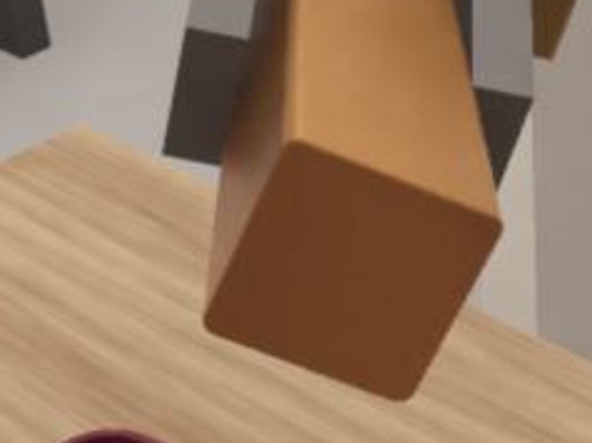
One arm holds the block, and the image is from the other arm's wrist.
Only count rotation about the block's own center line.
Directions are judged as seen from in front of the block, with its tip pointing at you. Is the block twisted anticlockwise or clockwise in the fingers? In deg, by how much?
11 degrees clockwise

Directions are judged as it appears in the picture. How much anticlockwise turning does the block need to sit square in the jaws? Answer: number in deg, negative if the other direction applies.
+11

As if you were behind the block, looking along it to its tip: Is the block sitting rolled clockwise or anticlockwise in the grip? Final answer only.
Anticlockwise
